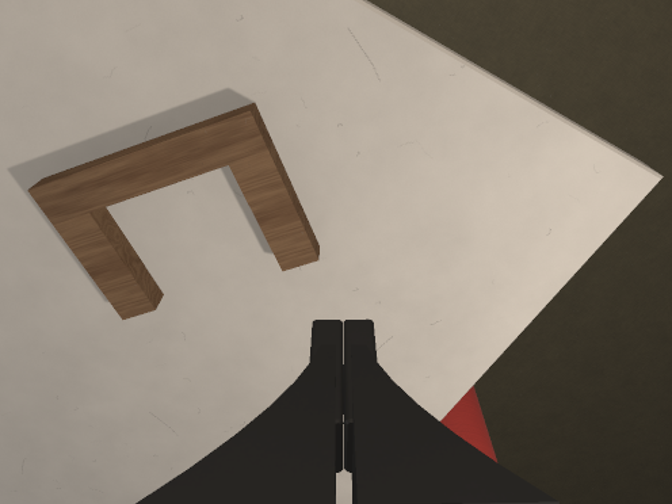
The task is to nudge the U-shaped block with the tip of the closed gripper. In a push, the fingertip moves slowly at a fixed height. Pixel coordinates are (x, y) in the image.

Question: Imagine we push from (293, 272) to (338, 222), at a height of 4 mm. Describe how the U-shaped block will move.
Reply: It slides, and turns counterclockwise by about 15° (seen from above).
